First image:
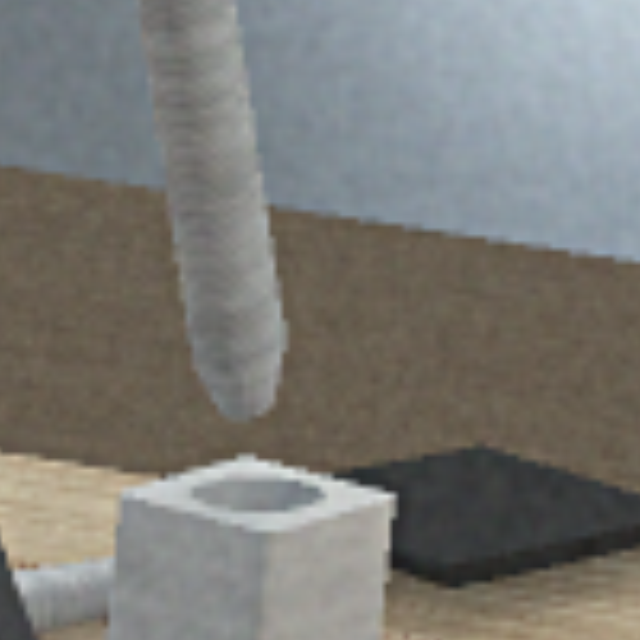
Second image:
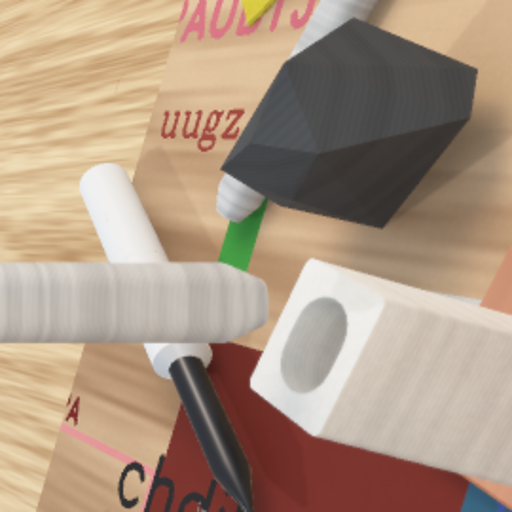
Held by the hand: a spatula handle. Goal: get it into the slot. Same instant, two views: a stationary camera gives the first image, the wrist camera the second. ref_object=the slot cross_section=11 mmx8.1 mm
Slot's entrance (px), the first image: [258, 494]
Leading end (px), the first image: [248, 403]
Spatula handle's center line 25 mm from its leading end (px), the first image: [197, 80]
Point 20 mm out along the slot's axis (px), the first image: [286, 219]
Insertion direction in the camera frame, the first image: [-0.11, 0.98, 0.14]
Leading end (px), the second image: [260, 302]
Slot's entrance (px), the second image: [312, 345]
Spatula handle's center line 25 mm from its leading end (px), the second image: [31, 302]
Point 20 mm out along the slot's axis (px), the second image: [148, 300]
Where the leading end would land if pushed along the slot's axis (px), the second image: [304, 315]
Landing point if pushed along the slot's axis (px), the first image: [240, 479]
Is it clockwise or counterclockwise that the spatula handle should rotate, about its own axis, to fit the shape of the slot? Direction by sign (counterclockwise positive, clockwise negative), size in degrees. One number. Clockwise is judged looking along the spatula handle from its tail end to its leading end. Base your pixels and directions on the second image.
-22
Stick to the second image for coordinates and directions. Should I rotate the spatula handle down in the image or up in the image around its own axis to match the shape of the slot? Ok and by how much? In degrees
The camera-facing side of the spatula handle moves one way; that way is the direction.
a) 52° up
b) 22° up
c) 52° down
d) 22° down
d
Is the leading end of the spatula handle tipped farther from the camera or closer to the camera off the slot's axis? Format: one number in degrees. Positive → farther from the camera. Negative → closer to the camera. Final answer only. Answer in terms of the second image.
-8
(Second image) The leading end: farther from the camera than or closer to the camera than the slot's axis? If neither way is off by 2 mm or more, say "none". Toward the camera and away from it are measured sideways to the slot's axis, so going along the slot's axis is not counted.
Farther
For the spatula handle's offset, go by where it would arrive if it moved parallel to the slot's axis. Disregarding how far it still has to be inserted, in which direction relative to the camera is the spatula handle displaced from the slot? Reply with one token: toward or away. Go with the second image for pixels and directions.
away
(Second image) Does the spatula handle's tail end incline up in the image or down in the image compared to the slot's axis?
Down
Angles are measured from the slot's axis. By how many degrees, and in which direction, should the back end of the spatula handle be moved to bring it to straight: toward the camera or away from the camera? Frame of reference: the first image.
11°, away from the camera
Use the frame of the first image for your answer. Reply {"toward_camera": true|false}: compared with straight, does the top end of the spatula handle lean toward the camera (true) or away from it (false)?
{"toward_camera": true}
